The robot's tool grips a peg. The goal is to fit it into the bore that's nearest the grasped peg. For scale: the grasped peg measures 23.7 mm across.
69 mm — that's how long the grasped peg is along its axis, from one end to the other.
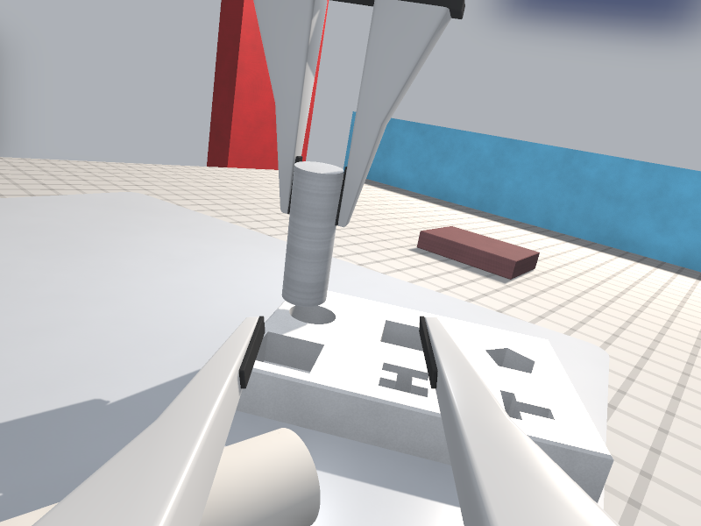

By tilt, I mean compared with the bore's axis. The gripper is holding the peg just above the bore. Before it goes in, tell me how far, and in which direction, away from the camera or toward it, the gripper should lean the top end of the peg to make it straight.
6 degrees, away from the camera
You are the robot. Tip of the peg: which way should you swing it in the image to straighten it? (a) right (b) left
b
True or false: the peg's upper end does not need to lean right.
false
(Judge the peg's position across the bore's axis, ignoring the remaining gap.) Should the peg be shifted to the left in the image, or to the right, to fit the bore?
It should be shifted to the right.
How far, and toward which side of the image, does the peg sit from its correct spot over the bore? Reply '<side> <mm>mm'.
left 5.9mm
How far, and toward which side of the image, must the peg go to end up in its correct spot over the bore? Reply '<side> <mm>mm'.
right 5.9mm
